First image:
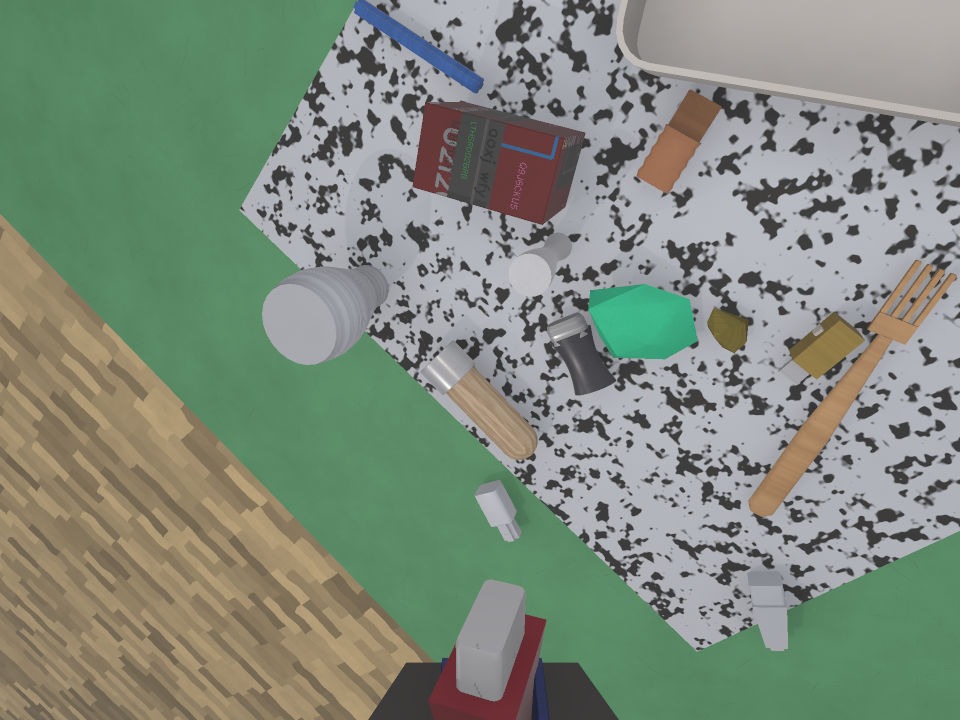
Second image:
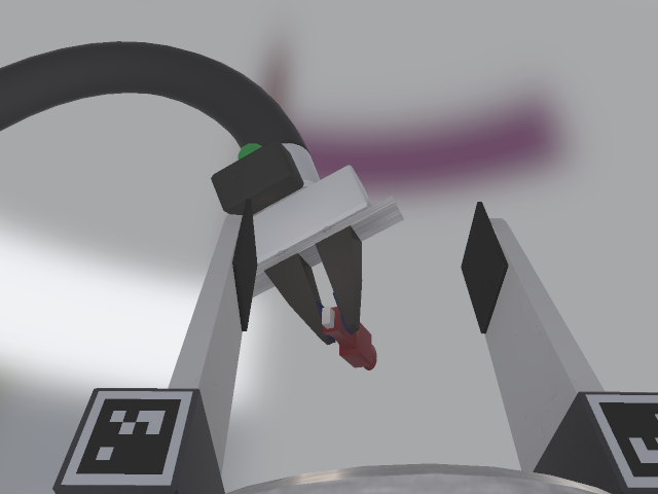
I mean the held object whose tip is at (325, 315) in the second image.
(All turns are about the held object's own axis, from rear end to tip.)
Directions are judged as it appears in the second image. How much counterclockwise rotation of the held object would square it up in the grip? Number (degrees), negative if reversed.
19
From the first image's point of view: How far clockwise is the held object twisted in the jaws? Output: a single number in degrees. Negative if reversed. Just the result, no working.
19
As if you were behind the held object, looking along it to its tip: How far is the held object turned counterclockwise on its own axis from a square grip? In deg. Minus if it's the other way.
19
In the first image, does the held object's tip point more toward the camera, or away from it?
Toward
